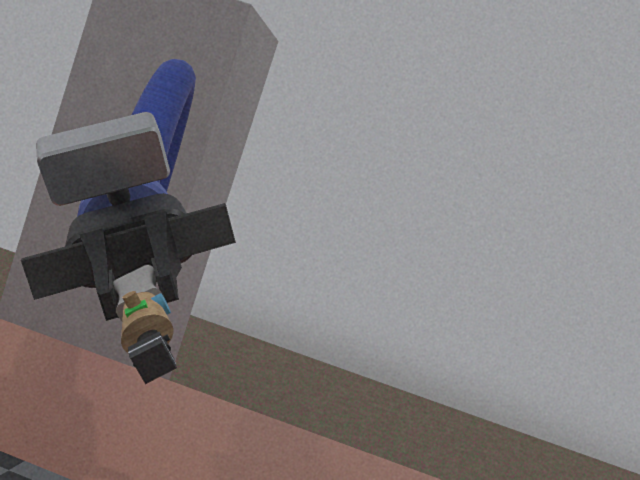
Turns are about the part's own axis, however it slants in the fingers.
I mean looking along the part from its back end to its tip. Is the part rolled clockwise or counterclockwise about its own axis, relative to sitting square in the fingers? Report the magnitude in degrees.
clockwise, 11°
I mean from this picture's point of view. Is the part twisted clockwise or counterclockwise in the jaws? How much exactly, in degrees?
counterclockwise, 11°
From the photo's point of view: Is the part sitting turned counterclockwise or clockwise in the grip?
counterclockwise
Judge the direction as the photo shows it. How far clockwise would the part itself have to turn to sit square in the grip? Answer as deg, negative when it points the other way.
11
